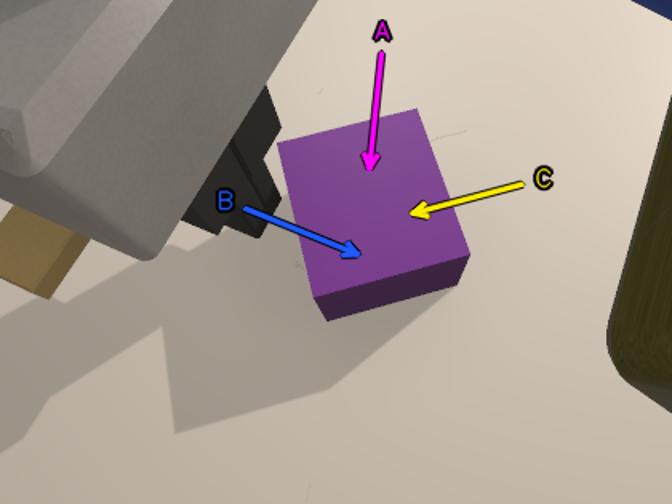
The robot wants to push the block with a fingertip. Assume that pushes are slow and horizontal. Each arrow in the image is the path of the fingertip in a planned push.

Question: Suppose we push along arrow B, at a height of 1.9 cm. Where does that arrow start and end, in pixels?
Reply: From [245, 208] to [357, 254]

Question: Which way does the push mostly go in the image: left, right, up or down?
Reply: right

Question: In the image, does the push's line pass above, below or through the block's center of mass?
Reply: Below it

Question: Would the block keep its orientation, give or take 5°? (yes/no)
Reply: no
